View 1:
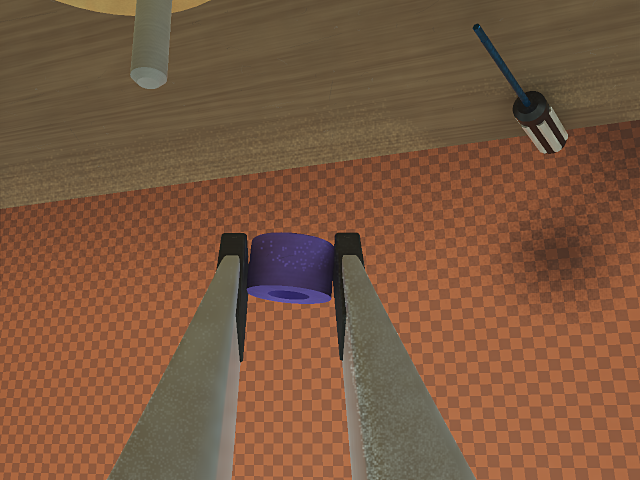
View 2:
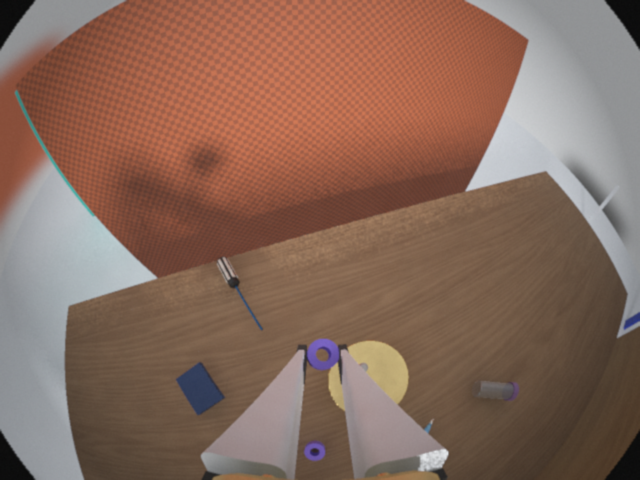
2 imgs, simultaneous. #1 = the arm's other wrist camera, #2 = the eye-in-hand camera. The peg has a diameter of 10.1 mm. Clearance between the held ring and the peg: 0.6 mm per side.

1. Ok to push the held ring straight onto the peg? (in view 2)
No. Tilt the held ring's rear end 6 deg to the left, pivoting on its leading end. Move the held ring 41.1 mm to the right and 8.1 mm toward the bottom of the picture. Then slide it straight on.
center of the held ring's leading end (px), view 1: (293, 245)
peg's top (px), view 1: (148, 83)
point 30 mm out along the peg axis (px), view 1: (140, 181)
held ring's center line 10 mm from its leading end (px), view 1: (290, 279)
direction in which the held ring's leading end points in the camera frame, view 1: [0.08, -0.95, 0.29]
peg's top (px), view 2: (363, 367)
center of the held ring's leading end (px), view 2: (321, 356)
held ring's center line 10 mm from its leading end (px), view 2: (322, 354)
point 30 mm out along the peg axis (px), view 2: (369, 365)
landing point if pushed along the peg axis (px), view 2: (321, 360)
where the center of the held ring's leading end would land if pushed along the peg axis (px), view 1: (292, 99)

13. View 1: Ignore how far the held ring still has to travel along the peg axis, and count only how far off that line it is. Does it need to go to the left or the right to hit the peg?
left

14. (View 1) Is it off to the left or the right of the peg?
right
